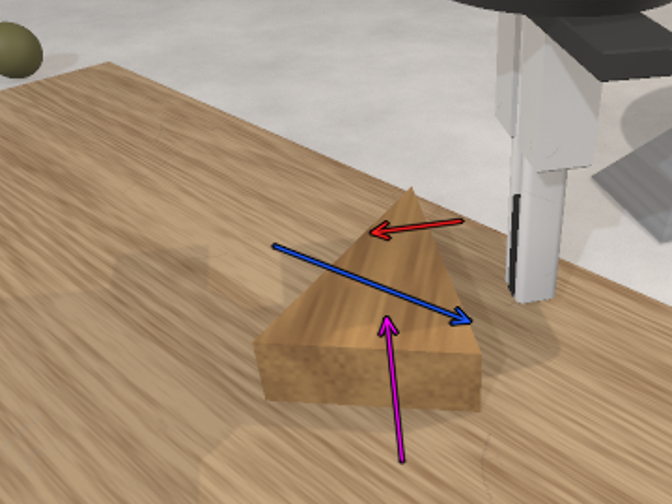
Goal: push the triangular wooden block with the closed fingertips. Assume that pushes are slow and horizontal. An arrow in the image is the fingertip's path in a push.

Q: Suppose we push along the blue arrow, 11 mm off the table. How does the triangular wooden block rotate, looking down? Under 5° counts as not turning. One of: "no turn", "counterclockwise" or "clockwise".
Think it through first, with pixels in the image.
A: The push goes from (274, 246) to (468, 321).
In the image, it goes mostly right.
The center of mass is at (387, 311).
The push's line passes above the center of mass.
Pushing right, above the center of mass, turns it clockwise.
Answer: clockwise
